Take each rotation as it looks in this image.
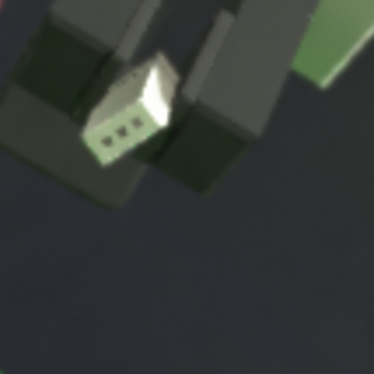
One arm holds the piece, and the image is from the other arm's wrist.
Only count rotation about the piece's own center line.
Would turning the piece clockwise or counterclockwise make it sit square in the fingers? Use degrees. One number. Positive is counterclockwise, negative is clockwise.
23
